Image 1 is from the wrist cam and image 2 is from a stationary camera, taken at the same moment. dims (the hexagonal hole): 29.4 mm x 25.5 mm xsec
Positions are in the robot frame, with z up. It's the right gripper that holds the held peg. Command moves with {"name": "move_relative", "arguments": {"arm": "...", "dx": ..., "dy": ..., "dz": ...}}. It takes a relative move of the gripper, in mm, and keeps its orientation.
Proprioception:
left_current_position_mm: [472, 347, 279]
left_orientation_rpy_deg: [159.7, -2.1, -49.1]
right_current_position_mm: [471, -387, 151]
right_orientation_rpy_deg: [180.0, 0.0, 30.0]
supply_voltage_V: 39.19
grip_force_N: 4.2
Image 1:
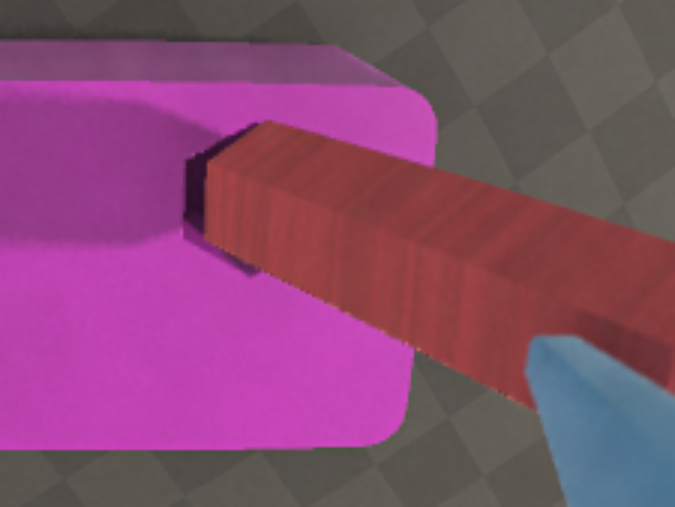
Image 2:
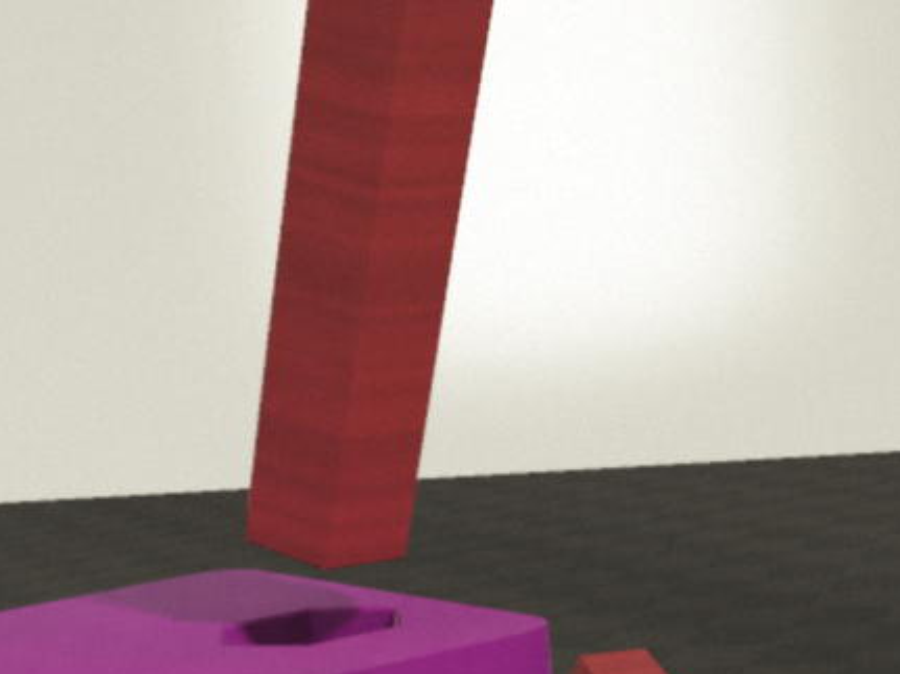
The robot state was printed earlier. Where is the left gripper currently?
[472, 347, 279]
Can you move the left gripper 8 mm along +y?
{"name": "move_relative", "arguments": {"arm": "left", "dx": 0, "dy": 8, "dz": 0}}
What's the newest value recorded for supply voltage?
39.19 V
